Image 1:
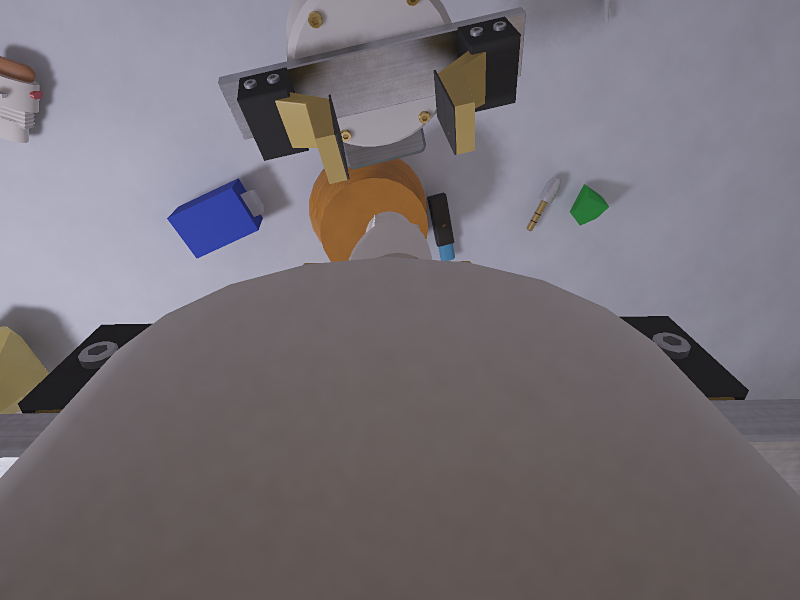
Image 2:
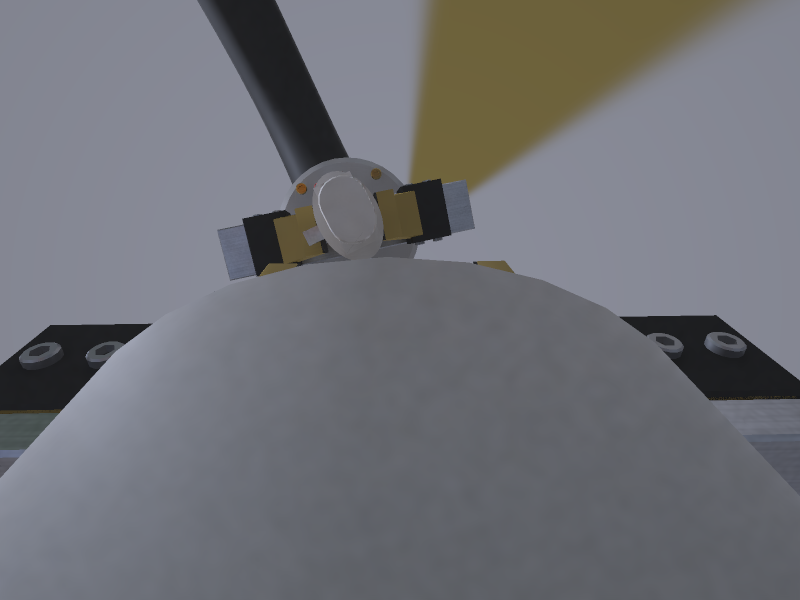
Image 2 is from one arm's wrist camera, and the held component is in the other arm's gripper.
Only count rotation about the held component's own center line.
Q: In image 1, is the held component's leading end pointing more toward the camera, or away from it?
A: Away
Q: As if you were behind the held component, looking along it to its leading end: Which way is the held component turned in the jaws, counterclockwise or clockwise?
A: Clockwise
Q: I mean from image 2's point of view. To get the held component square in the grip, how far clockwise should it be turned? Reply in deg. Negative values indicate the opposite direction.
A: 14
